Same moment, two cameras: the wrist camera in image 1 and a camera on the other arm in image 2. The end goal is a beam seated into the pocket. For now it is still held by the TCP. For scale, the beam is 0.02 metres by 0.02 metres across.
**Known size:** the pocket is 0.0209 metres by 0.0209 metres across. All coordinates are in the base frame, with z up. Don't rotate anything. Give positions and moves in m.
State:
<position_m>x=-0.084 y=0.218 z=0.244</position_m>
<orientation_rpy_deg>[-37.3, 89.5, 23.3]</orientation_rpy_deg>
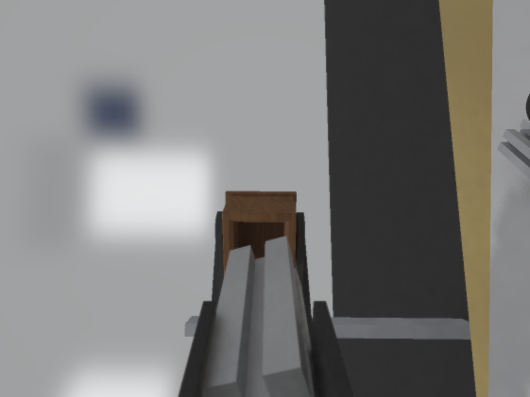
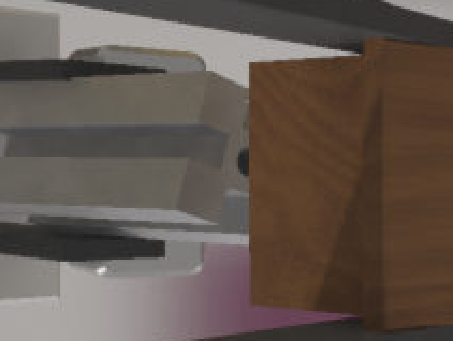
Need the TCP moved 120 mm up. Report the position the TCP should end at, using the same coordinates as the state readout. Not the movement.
x=-0.084 y=0.218 z=0.364
